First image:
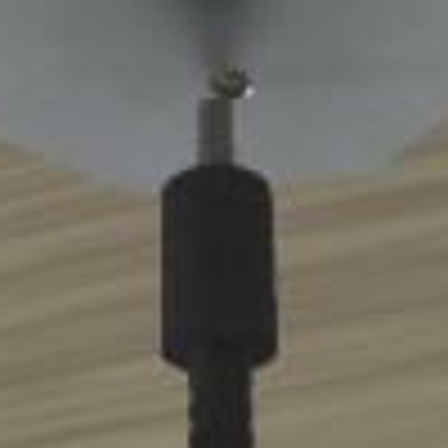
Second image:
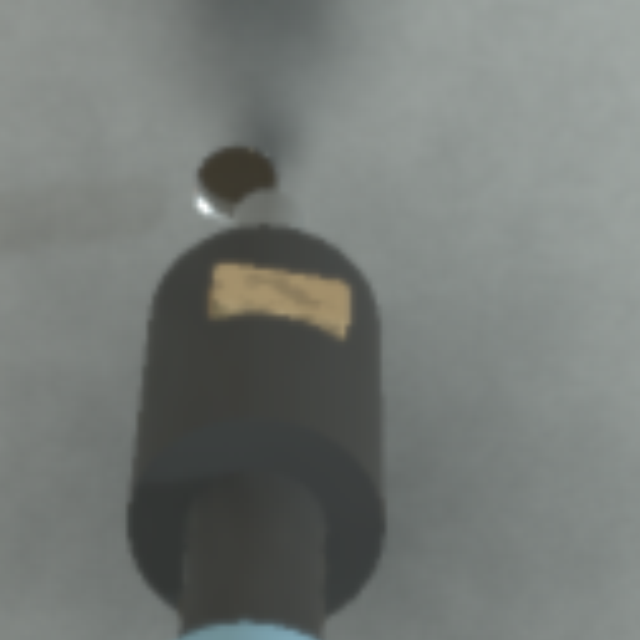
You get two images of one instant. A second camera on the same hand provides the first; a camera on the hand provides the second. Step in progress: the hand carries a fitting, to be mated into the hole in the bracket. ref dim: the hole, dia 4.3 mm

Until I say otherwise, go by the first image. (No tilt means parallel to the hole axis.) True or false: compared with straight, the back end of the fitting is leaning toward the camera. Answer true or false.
false
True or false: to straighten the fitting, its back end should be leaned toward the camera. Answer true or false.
true
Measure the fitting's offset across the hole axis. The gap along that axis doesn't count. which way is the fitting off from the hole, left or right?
left
